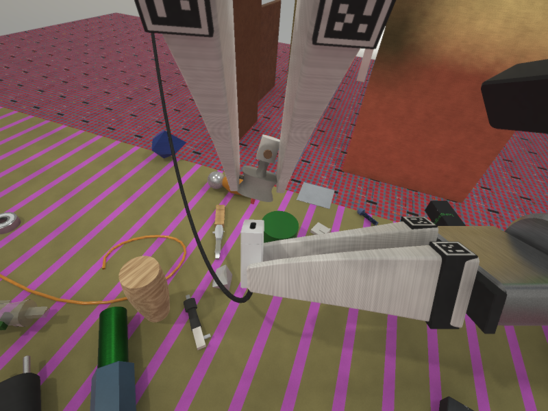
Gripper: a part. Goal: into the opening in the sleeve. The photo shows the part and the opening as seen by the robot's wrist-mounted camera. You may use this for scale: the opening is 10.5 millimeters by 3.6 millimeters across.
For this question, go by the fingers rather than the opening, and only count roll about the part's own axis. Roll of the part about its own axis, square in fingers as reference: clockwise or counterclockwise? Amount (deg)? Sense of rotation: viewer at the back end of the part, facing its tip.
Hard to tell from this view: somewhere between 8 degrees clockwise and 25 degrees counterclockwise. I'd look again from closer, or from another side.

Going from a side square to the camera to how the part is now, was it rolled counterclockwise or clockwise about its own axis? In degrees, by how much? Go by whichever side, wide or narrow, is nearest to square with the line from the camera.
Can't tell exactly from this view: probably between 6 degrees clockwise and 27 degrees counterclockwise. A closer look or another angle would help.

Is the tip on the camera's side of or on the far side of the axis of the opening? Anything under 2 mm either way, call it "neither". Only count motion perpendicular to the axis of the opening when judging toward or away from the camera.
far side

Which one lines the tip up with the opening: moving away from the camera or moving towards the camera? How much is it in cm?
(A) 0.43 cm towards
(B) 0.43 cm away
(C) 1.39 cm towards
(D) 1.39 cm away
C

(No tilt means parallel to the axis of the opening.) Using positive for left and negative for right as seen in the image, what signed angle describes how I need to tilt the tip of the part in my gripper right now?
-15°

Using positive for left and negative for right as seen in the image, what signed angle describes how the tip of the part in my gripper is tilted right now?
15°

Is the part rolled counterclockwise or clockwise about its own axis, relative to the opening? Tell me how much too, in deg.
Unclear from this view: somewhere between 25 degrees clockwise and 8 degrees counterclockwise. I'd look again from closer, or from another side.

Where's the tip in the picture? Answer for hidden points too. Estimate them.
(252, 201)

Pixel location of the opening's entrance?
(253, 225)

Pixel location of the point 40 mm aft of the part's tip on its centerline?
(270, 141)

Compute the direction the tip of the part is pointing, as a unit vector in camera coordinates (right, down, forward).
[-0.30, 0.90, 0.32]

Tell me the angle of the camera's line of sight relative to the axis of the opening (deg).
66 degrees

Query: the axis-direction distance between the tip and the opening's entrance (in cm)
1.07 cm

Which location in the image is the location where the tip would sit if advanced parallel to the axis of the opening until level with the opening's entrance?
(252, 217)

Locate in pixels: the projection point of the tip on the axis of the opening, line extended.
(253, 209)
